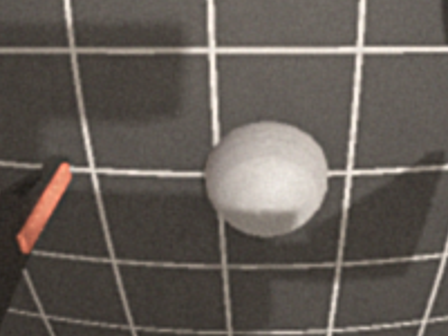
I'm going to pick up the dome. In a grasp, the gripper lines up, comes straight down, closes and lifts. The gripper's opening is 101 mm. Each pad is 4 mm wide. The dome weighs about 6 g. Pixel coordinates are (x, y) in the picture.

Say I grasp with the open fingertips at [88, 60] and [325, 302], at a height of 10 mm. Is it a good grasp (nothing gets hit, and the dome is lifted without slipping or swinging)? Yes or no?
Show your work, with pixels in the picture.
Way in: clear.
The fingers overlap it by 4 mm from their tips.
They meet a corner or a slope.
That's too steep for friction to hold.
Answer: No
